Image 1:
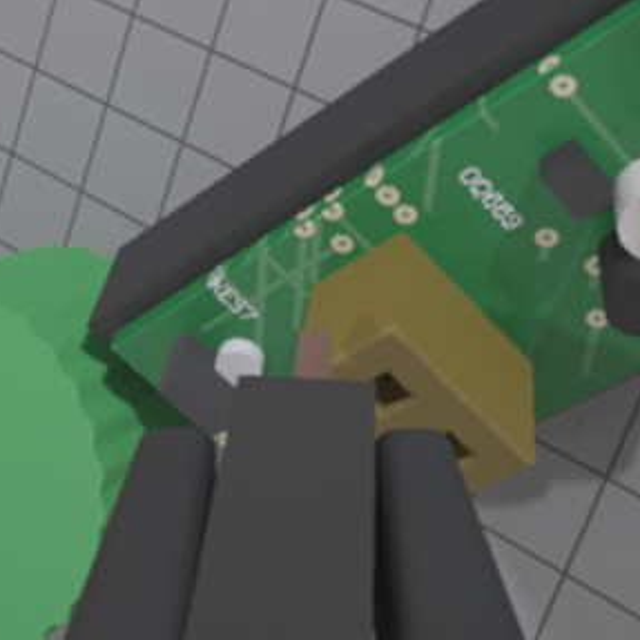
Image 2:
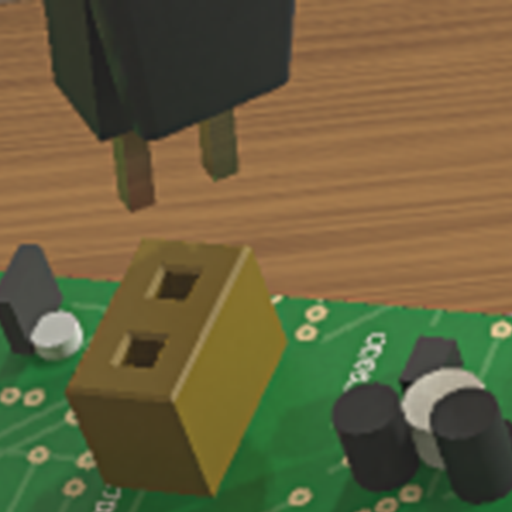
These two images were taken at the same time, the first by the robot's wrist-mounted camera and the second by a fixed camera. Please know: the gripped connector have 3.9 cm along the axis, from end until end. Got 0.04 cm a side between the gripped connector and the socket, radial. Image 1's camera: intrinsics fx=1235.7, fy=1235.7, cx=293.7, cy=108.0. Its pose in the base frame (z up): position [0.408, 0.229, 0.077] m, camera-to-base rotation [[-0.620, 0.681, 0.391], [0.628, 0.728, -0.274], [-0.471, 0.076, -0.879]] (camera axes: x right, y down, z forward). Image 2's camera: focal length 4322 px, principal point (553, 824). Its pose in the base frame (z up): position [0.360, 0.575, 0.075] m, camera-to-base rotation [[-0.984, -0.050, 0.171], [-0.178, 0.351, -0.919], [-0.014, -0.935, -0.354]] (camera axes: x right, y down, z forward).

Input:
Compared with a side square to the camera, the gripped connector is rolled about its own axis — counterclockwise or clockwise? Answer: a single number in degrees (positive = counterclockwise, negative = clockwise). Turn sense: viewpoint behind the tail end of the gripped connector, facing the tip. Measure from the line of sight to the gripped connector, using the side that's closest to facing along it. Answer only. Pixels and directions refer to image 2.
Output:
22.6
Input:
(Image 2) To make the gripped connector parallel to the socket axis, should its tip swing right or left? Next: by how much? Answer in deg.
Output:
right, 11.9°
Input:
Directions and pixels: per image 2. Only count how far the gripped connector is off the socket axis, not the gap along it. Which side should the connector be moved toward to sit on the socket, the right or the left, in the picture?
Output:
left
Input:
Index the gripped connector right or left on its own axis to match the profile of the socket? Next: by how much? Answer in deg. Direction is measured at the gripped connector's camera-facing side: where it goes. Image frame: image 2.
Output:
right, 41.4°
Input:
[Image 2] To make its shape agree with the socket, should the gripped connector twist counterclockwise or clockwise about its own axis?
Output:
counterclockwise
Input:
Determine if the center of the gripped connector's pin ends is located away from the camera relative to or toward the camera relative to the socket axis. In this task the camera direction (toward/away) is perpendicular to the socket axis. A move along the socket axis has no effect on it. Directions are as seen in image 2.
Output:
away
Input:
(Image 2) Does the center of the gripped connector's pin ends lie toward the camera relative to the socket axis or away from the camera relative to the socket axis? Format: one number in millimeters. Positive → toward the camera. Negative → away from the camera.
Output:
-9.2
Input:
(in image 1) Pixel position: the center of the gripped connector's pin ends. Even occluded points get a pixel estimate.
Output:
(314, 390)
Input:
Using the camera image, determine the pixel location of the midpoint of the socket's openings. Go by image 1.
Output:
(415, 425)
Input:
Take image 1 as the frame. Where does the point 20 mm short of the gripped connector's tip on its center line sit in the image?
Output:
(296, 573)
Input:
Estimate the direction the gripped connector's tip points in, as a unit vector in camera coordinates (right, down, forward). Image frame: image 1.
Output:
[0.07, -0.35, 0.93]
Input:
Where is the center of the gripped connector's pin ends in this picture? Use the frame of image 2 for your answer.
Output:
(179, 185)
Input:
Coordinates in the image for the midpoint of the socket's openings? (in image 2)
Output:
(157, 315)
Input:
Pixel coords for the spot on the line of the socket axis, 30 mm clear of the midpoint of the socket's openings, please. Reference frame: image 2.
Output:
(50, 53)
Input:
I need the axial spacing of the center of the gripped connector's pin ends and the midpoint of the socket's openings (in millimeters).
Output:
4.8 mm
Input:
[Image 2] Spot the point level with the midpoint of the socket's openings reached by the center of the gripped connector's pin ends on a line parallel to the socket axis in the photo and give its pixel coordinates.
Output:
(194, 225)
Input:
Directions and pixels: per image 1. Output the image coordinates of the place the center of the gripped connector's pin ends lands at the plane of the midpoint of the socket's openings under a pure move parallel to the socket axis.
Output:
(321, 347)
